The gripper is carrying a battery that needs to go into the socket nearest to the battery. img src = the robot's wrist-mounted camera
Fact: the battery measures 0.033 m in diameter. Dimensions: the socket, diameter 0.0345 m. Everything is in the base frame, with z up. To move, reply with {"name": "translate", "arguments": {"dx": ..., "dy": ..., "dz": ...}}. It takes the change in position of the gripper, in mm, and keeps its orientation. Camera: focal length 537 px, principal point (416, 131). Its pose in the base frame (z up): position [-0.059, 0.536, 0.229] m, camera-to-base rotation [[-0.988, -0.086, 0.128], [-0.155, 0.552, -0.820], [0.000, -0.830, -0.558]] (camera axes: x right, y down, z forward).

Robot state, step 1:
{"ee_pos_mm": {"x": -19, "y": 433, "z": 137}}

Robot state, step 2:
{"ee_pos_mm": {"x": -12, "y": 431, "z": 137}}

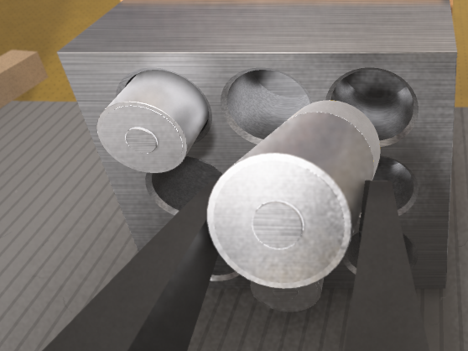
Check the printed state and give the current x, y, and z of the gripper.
{"x": -12, "y": 431, "z": 137}

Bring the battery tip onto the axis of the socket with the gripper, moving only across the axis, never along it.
{"name": "translate", "arguments": {"dx": -10, "dy": -2, "dz": -11}}

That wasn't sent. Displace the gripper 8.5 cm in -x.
{"name": "translate", "arguments": {"dx": -85, "dy": 0, "dz": 0}}

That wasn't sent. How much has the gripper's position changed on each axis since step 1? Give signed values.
{"x": 7, "y": -2, "z": 0}
